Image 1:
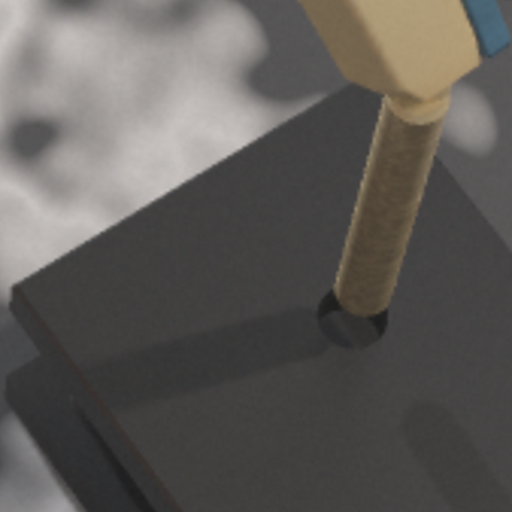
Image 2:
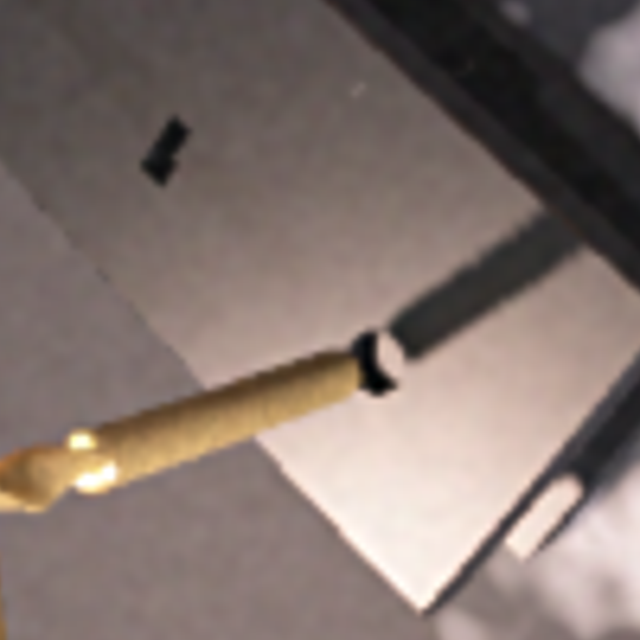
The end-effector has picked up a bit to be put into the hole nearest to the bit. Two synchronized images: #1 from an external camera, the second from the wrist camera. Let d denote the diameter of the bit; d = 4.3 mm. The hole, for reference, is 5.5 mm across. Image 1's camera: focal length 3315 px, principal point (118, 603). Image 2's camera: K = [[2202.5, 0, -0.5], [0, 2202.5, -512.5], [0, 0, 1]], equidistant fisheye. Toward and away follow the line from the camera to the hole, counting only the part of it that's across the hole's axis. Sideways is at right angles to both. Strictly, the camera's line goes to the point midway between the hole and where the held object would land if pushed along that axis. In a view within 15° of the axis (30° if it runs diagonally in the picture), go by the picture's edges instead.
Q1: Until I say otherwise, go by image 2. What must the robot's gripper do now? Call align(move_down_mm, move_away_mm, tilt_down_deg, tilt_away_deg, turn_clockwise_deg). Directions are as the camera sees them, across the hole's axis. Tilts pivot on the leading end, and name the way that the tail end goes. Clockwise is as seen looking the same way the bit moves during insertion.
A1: align(0.2, -0.2, 0, 0, 0)
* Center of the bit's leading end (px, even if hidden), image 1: (362, 292)
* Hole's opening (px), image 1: (352, 316)
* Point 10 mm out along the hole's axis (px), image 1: (368, 258)
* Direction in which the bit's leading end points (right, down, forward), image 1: [-0.05, 0.34, 0.94]
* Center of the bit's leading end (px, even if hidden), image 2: (339, 372)
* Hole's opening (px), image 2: (374, 362)
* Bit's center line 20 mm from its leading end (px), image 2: (182, 429)
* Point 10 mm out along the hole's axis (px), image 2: (303, 389)
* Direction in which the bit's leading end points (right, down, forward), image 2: [0.66, 0.12, 0.74]
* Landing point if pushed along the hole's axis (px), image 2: (372, 360)
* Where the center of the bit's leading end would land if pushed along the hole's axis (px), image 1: (355, 319)
